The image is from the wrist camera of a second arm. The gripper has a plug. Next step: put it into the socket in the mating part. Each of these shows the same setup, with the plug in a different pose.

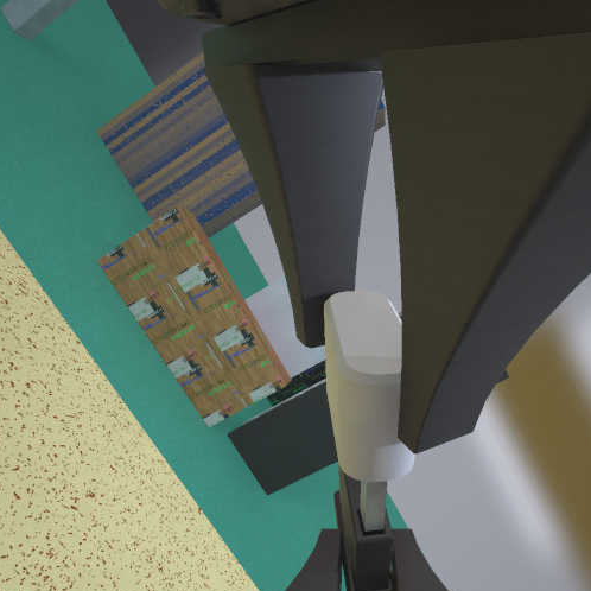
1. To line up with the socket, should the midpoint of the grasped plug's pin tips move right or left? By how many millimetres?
left, 0.1 mm
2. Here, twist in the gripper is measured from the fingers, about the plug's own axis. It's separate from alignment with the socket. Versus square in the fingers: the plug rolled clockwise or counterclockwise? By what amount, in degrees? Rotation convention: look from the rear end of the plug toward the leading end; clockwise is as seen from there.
clockwise, 21.2 degrees
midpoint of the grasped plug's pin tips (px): (363, 483)
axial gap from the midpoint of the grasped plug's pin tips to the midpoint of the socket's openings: 0.2 mm

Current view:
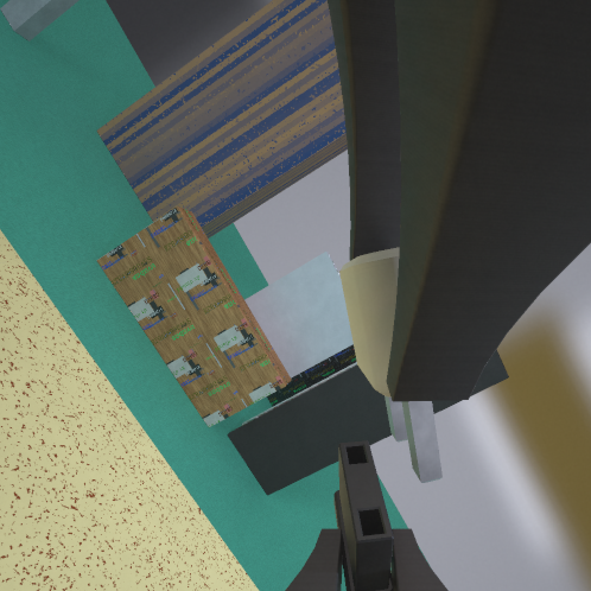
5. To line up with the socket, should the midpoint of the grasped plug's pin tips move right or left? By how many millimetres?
left, 10.5 mm
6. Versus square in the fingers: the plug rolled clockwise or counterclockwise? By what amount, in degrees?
counterclockwise, 3.1 degrees
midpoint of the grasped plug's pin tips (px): (413, 453)
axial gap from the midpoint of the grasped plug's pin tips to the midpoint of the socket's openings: 12.6 mm

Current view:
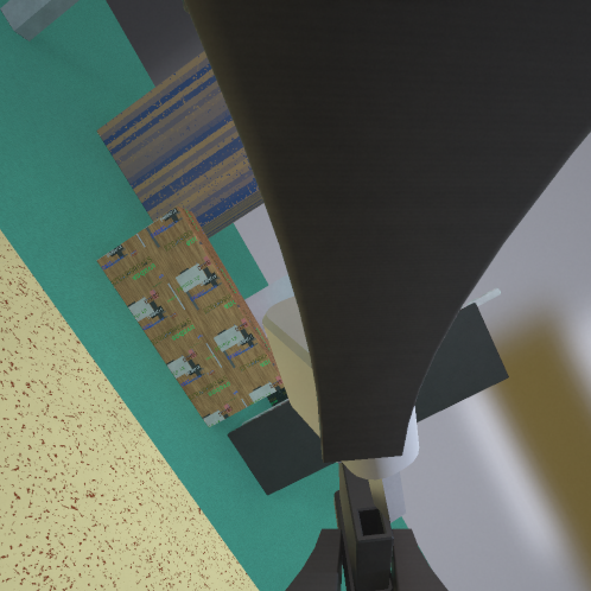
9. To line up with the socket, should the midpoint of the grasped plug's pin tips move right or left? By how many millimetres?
right, 0.1 mm
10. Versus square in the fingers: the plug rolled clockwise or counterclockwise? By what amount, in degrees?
counterclockwise, 22.9 degrees
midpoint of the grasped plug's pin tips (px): (362, 480)
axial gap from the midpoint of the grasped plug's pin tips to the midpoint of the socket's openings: 1.4 mm

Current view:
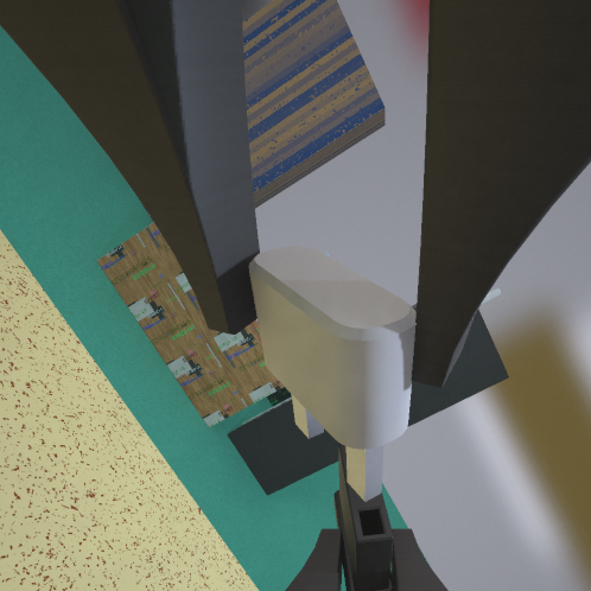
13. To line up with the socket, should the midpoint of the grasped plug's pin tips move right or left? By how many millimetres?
right, 6.3 mm
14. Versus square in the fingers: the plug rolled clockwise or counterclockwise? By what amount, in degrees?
clockwise, 30.6 degrees
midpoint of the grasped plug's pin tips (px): (335, 457)
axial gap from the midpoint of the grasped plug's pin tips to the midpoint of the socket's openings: 9.5 mm

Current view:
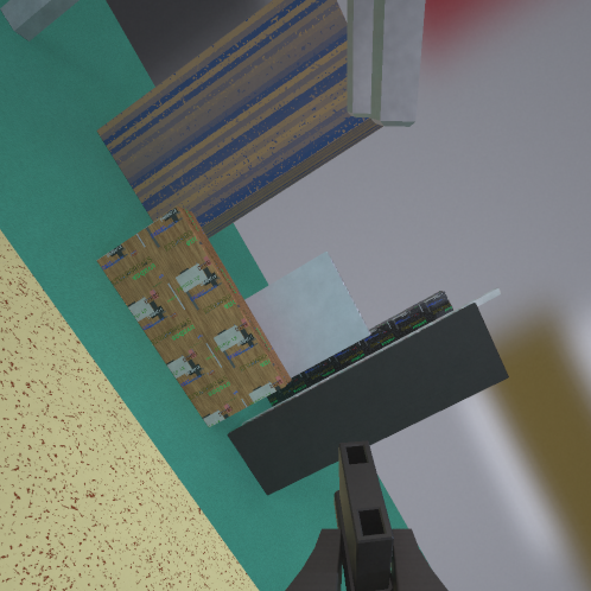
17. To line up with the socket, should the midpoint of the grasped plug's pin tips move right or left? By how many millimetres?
0.0 mm
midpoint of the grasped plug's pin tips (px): (375, 120)
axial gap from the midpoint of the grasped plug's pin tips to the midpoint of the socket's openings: 69.3 mm

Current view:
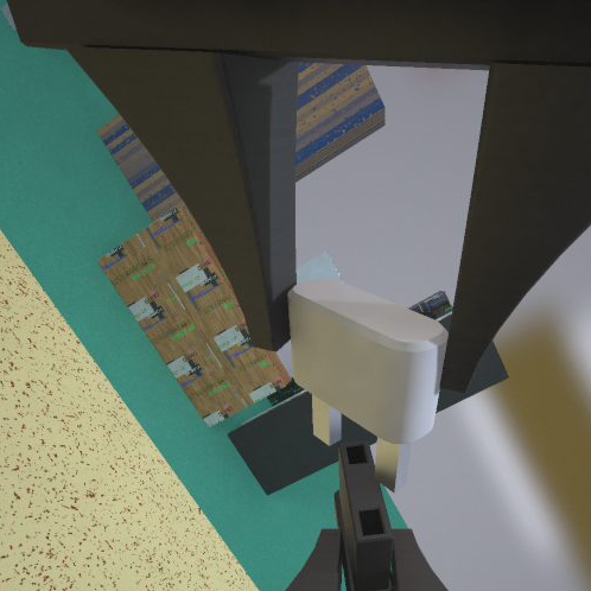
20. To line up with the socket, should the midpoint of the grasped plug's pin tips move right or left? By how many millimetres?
right, 1.7 mm
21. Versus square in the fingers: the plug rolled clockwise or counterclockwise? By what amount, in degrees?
clockwise, 25.5 degrees
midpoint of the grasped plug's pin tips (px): (356, 459)
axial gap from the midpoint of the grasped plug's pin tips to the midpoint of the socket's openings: 0.7 mm

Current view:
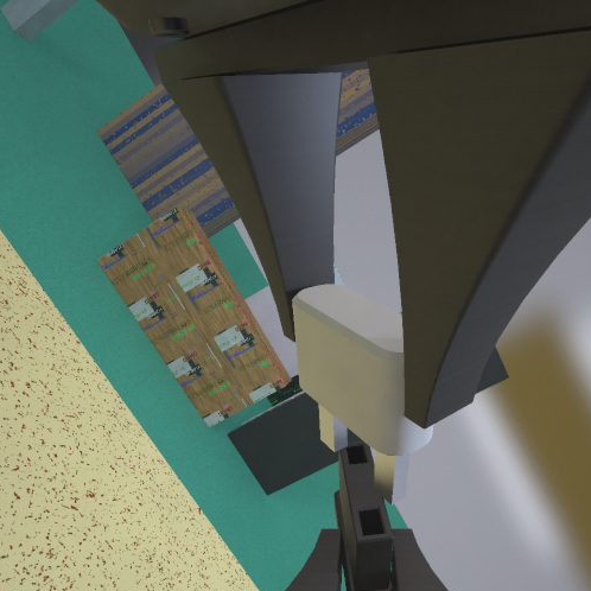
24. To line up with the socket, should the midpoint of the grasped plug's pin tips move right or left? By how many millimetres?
right, 0.9 mm
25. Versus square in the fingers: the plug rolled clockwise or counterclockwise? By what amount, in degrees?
0.0 degrees
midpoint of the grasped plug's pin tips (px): (359, 467)
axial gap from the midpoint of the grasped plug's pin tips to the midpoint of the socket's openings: 0.2 mm
